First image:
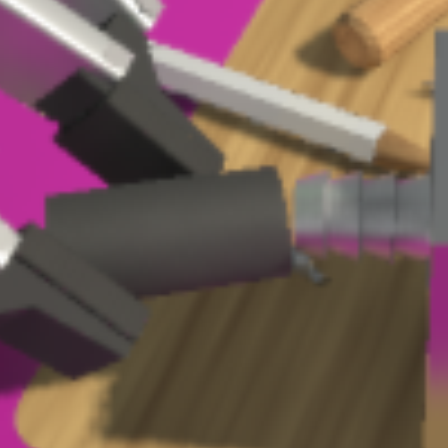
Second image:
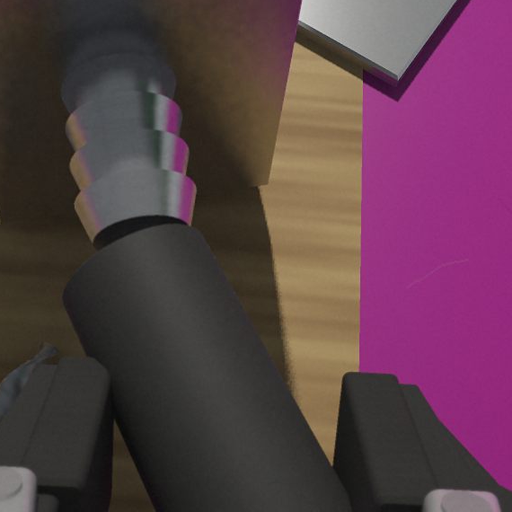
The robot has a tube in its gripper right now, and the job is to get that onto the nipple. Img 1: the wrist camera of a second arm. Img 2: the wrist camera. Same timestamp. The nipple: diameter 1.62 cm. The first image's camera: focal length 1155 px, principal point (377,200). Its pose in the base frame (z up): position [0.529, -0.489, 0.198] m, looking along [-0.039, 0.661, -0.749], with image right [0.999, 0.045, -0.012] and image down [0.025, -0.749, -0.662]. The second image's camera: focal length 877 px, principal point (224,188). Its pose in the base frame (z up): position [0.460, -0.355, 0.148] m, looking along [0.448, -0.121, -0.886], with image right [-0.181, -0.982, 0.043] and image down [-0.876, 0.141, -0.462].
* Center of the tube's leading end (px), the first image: (282,220)
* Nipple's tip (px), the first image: (296,215)
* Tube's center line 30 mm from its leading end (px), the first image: (111,244)
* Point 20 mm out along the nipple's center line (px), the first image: (183,212)
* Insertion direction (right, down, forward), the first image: [1.00, 0.03, -0.04]
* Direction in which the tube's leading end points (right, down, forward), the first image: [0.97, -0.14, 0.20]
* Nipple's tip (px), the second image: (141,237)
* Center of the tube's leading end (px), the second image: (134,270)
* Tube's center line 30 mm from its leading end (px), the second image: (239,480)
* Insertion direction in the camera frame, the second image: [-0.18, -0.88, 0.45]
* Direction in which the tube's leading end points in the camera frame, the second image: [-0.45, -0.76, 0.46]
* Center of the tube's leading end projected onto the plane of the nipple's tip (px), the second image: (131,249)
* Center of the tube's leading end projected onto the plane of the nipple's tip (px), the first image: (298,221)
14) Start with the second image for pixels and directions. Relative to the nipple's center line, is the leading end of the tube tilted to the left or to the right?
Left
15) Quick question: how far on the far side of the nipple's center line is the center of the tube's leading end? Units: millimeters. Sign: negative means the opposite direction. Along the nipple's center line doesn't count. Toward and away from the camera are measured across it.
3.4
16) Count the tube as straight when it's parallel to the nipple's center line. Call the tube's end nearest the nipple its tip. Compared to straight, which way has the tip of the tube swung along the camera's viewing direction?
Away from the camera
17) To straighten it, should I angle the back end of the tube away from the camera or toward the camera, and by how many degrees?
Away from the camera, 4 degrees
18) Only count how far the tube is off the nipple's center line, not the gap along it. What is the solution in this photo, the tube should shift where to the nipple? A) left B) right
B
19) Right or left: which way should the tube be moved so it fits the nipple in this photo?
right
